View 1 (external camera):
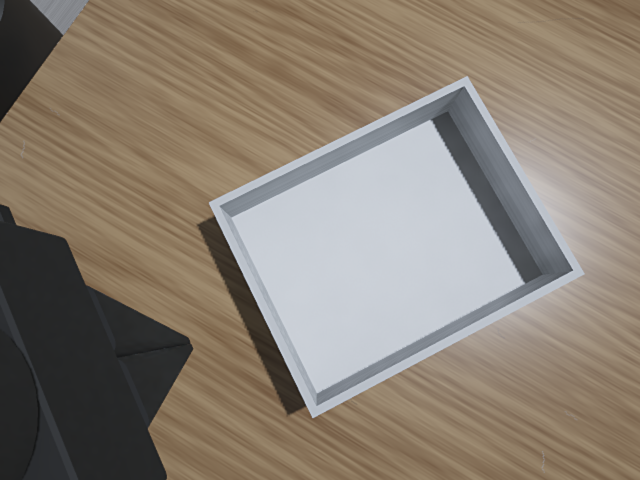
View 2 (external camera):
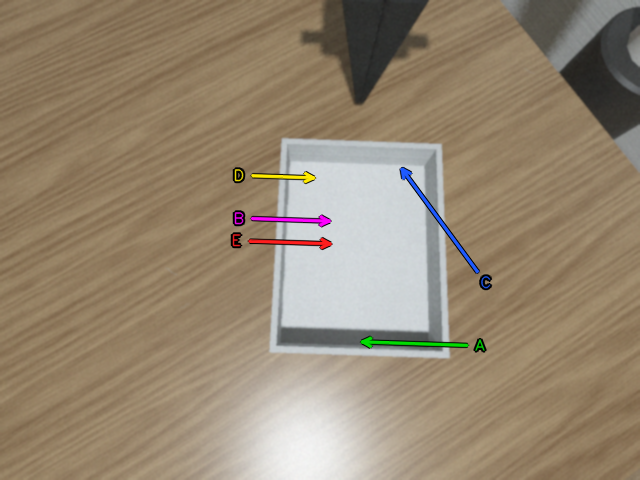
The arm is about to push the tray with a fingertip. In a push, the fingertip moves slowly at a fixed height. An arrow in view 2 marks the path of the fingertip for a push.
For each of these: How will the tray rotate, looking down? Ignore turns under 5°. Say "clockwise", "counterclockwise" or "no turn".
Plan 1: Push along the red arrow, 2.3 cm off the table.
no turn
